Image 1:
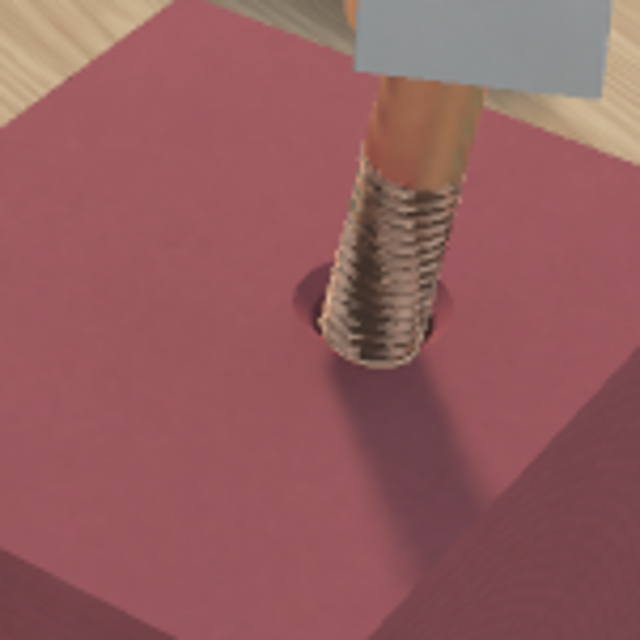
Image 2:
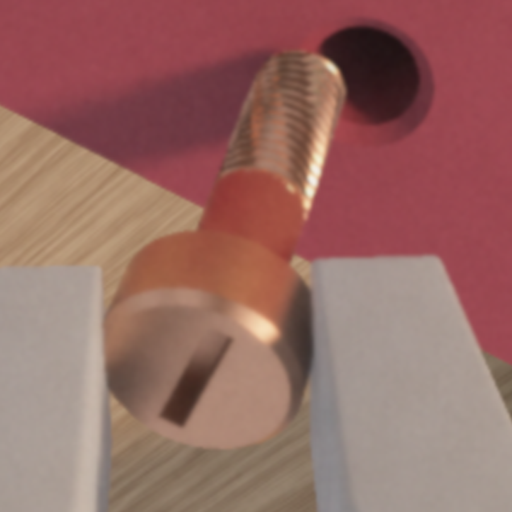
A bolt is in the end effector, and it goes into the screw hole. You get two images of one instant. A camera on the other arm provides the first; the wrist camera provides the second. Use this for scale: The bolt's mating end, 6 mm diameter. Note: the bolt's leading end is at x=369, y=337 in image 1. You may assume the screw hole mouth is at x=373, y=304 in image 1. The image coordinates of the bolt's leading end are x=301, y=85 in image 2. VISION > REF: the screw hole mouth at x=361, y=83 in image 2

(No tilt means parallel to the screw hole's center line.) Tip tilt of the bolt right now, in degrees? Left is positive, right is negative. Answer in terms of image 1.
+8.2°
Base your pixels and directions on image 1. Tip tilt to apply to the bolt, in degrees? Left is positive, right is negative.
-8.2°
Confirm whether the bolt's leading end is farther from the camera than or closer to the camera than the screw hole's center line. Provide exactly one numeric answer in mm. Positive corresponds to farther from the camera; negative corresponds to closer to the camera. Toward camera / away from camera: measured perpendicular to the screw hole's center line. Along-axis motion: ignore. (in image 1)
-4
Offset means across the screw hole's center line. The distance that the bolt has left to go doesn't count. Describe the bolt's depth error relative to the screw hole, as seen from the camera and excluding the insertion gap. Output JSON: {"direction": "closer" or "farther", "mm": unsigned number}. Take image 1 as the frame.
{"direction": "closer", "mm": 4}
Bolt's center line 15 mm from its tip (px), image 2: x=249, y=228
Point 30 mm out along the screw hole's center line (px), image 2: x=264, y=344
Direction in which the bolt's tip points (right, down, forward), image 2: [0.25, -0.54, 0.81]
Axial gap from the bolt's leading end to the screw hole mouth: 1 mm
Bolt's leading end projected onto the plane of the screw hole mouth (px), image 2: x=303, y=81
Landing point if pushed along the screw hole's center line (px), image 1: x=369, y=345
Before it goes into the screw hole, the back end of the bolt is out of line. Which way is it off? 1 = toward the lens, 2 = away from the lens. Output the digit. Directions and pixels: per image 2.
2
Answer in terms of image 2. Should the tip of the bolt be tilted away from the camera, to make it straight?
Yes
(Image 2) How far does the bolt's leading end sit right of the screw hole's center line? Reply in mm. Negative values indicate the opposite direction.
-4
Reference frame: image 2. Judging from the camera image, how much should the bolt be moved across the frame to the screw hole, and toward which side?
4 mm toward the right
